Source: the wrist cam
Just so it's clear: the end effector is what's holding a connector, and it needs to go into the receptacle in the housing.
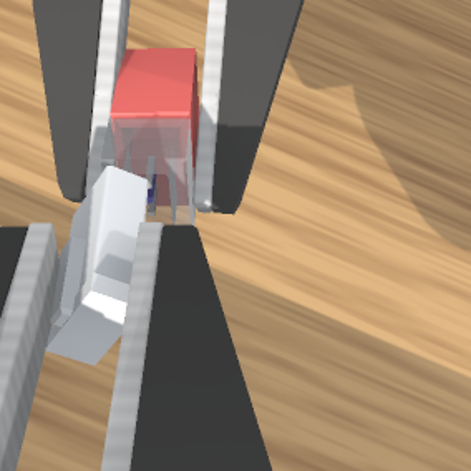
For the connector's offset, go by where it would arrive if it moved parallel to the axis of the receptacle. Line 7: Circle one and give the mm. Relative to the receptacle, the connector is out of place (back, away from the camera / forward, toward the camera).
Forward, toward the camera, 5 mm

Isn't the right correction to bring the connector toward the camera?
No

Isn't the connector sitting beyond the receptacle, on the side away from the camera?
No

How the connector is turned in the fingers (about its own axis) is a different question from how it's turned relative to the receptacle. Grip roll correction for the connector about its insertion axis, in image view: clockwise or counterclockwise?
counterclockwise

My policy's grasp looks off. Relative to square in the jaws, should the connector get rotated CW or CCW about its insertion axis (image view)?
CCW

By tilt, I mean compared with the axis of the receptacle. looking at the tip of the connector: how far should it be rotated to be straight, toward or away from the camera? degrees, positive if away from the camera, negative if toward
+8°

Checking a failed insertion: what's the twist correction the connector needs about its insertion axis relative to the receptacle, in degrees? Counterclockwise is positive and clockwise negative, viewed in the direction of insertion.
32°

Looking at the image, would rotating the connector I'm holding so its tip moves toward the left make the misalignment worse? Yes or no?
Yes

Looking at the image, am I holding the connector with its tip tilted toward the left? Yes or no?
Yes

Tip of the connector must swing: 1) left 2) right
2

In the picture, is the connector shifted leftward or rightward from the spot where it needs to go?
It's shifted leftward.

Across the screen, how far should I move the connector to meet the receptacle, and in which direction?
4 mm to the right
